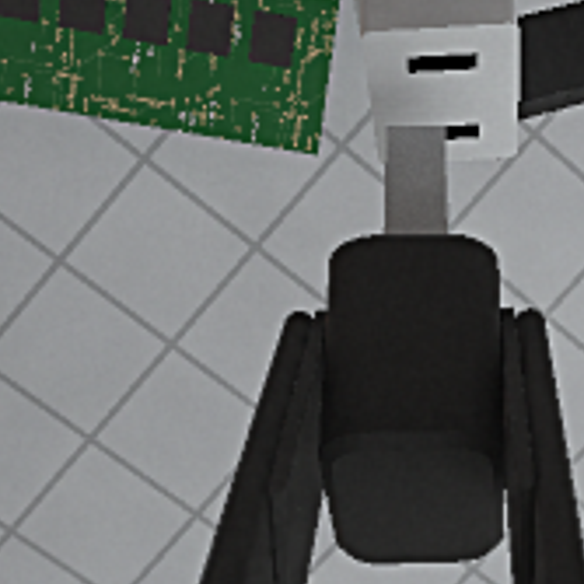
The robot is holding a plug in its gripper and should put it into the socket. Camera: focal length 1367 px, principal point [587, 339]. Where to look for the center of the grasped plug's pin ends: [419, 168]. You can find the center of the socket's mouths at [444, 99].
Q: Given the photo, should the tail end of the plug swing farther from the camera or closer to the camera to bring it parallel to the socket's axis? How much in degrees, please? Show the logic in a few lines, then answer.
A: If it were straight, the plug would be seen about 56° from end-on
It's seen about 49° from end-on
Its tail end leans 56 - 49 = 7° closer to the camera, so its tip points farther from the camera
Answer: Farther, 7°
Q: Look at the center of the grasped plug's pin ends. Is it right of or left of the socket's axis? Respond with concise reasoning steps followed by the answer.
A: Tip at [419, 168], socket at [444, 99]
Gap along the axis ≈ 6.5 mm
Pushed straight in, it lands at [415, 120]
Its miss has a component of 31.2 px left
Scale that way ≈ 8.98 px/mm
Offset = 31.2 / 8.98 = 3.5 mm
Answer: Left
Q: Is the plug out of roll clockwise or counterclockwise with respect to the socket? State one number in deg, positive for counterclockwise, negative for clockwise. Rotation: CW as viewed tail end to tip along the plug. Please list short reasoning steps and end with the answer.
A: Across its tip, its midline runs from [390, 168] to [447, 168]
Matched to the socket, that would run from [390, 168] to [447, 167]
So it's rolled about 1° clockwise
Answer: -1
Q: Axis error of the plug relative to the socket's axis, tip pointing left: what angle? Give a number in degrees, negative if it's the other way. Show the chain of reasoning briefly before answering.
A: Tip at [419, 168]
30 mm back along its center line: [417, 398]
If it were straight, that would be at [438, 415]
The difference has a component of 19.1 px left
At about 10.1 px/mm, that's 19.1 / 10.1 = 1.9 mm
Its tail end leans asin(1.9 / 30) = 4° that way, so its tip points right
Answer: -4
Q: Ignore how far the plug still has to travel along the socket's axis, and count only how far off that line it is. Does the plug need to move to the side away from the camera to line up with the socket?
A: No
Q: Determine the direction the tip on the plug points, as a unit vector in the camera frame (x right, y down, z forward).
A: [-0.06, -0.83, 0.56]
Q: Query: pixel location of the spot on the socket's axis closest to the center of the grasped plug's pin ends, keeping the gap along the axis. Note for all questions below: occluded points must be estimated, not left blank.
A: [449, 148]
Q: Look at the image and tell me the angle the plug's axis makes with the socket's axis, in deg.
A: 8°
